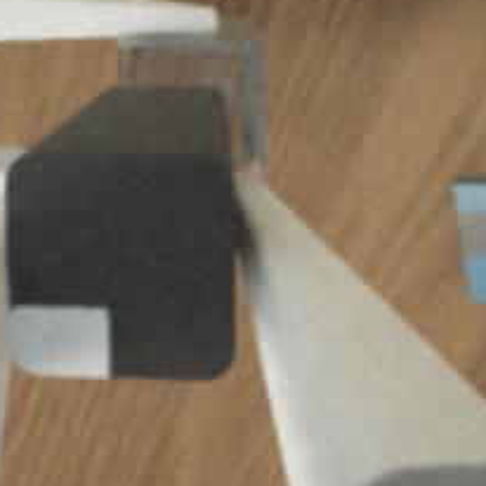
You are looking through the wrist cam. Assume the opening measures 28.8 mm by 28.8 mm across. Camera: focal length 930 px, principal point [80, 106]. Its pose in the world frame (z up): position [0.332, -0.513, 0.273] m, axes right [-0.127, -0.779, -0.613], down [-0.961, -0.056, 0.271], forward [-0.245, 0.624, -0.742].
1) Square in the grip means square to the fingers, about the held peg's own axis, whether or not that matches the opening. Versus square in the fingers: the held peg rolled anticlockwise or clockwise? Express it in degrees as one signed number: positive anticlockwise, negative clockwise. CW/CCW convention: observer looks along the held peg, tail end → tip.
-2

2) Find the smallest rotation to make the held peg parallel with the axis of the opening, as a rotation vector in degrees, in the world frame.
[3, -7, -5]

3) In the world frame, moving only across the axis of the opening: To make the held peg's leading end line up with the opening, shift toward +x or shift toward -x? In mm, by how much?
1 mm +x

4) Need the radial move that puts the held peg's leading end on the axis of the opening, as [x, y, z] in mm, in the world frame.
[0.7, -6.2, -4.2]

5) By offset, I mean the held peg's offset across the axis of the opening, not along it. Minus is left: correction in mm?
8 mm

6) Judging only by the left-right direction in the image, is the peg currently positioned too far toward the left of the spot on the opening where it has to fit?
Yes

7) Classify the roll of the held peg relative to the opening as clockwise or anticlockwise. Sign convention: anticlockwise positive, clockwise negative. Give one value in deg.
-1

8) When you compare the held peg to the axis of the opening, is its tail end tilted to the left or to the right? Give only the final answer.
left

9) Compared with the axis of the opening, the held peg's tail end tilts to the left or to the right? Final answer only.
left

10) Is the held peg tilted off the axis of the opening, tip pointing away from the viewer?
yes

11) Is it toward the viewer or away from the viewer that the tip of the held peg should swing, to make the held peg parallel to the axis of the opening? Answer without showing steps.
toward
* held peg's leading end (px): [161, 150]
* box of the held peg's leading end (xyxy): [96, 86, 226, 214]
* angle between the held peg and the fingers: 15 degrees
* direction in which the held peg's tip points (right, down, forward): [0.14, -0.11, 0.98]
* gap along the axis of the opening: 22 mm
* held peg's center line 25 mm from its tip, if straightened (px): [163, 192]
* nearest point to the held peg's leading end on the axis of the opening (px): [197, 143]
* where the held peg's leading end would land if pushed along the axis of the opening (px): [159, 121]
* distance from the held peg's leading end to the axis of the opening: 8 mm
